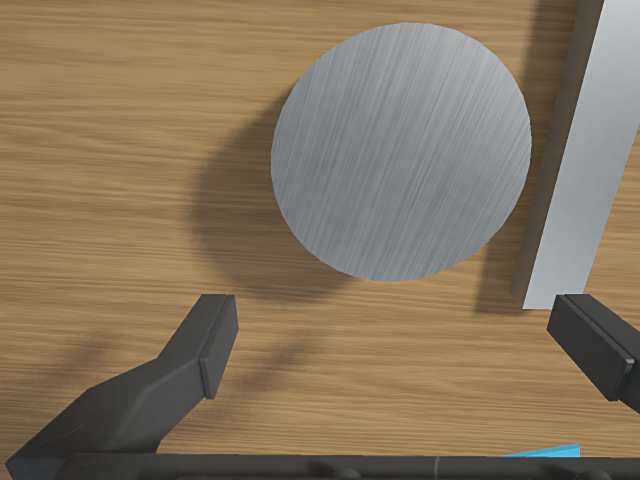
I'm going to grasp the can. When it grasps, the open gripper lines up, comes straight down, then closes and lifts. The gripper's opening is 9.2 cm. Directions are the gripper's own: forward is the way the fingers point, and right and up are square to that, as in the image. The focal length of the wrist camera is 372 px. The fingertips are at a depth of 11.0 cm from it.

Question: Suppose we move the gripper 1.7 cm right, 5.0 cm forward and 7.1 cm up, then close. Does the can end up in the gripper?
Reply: No

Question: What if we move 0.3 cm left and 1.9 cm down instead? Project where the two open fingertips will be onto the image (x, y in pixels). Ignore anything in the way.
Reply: (234, 361) and (526, 362)

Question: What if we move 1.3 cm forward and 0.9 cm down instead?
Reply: (248, 312) and (523, 312)

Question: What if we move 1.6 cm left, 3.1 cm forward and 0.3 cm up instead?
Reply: (212, 256) and (461, 255)

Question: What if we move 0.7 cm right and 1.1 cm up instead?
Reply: (258, 278) and (585, 277)

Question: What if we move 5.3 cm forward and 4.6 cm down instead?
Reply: (271, 329) and (465, 329)
